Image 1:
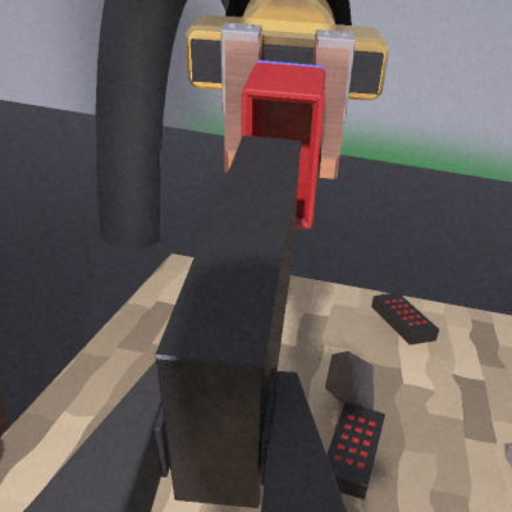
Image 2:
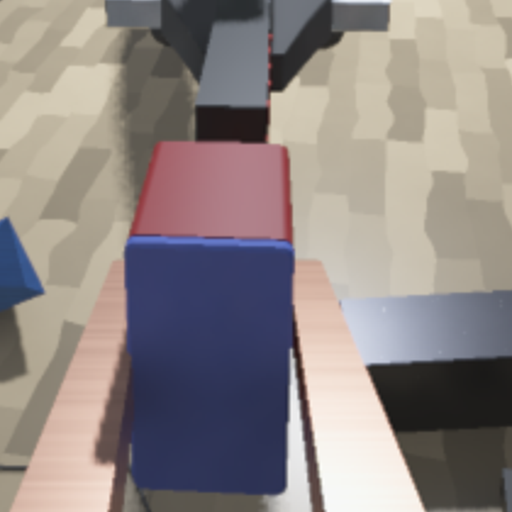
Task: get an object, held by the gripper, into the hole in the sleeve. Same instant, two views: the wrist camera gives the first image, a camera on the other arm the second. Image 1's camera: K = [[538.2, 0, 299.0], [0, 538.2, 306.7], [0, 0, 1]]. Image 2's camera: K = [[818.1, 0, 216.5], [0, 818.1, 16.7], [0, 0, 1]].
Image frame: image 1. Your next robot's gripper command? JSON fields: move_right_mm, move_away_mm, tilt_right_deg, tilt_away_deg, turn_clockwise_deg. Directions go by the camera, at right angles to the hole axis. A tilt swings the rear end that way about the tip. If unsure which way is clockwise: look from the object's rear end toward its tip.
{"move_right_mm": 0.7, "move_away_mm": 0.5, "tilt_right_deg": 0, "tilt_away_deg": 0, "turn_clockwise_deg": 0}
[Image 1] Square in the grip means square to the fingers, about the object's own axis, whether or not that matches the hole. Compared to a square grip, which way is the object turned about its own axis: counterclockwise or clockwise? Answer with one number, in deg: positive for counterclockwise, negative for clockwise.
0
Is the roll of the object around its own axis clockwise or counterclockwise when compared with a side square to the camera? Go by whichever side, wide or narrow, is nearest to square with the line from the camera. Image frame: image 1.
counterclockwise
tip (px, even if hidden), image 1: x=269, y=199
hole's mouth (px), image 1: x=279, y=165
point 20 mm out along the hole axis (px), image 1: x=273, y=193
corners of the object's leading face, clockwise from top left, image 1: x=244, y=136, x=299, y=141, x=291, y=254, x=243, y=250
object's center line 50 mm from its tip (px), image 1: x=243, y=312
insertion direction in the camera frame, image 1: [0.06, -0.62, 0.79]
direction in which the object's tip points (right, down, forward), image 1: [0.06, -0.62, 0.79]
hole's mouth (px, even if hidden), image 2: x=221, y=250
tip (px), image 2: x=230, y=182
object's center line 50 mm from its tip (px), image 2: x=239, y=92
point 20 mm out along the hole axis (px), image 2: x=226, y=195
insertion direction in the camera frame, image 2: [-0.06, 0.30, -0.95]
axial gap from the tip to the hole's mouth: 25 mm
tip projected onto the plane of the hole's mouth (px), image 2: x=224, y=247
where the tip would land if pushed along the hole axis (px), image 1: x=277, y=163
